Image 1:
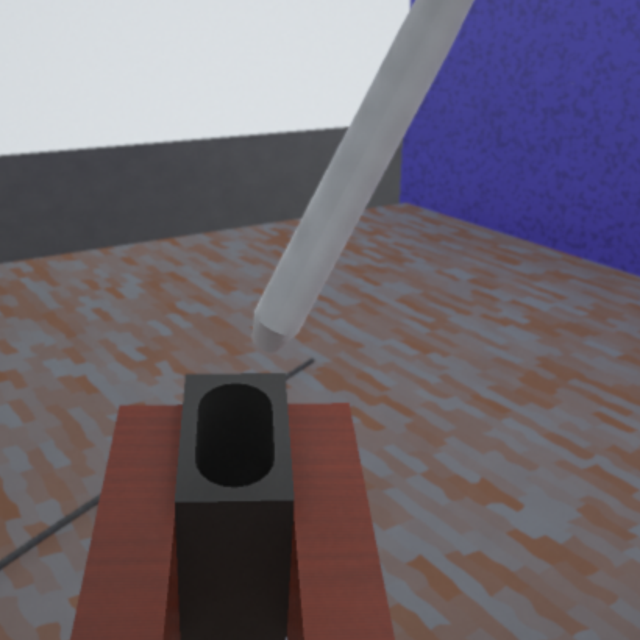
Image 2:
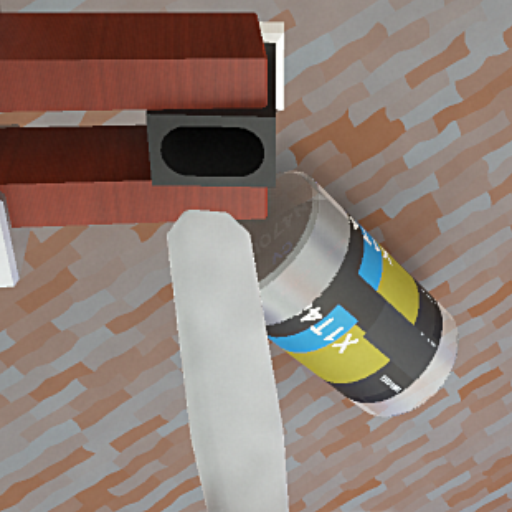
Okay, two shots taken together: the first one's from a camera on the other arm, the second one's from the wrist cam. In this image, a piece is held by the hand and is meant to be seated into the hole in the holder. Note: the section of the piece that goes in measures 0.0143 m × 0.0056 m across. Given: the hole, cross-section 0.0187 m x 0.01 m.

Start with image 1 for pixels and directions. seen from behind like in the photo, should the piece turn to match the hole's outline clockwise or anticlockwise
anticlockwise

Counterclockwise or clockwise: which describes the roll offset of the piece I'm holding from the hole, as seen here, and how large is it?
Clockwise, 18°.

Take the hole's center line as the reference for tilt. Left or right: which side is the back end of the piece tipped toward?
Right

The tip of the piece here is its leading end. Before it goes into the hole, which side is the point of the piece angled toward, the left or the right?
It's angled toward the left.

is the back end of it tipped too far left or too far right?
right

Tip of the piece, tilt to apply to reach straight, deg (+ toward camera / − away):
-11°

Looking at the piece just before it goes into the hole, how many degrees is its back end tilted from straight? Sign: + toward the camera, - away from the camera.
-11°

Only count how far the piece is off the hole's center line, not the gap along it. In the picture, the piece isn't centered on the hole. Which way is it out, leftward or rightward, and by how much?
Rightward, 4.1 mm

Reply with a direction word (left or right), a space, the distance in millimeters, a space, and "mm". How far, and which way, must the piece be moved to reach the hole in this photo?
left 4.1 mm
